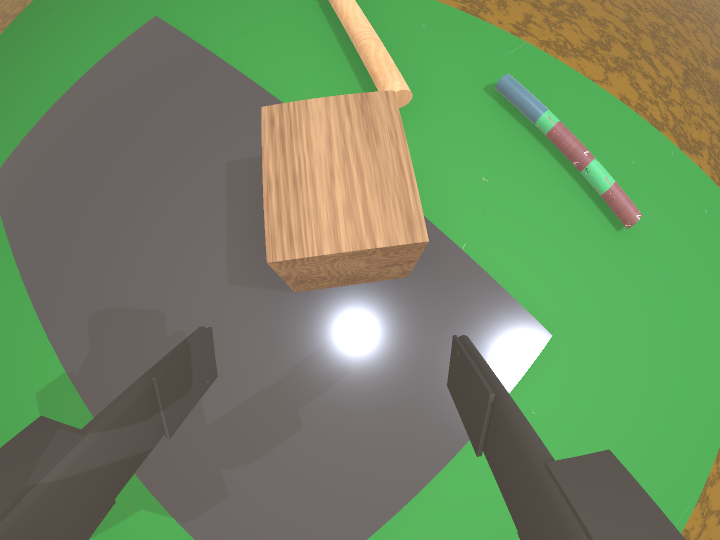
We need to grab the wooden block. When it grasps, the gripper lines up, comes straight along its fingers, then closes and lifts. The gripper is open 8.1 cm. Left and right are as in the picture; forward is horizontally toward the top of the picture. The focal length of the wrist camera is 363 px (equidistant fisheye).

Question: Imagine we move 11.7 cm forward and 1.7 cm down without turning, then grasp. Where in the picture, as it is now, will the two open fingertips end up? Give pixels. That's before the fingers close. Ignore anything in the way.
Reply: (257, 106) and (422, 107)

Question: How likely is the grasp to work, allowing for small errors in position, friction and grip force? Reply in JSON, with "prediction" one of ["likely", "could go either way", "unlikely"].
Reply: {"prediction": "likely"}
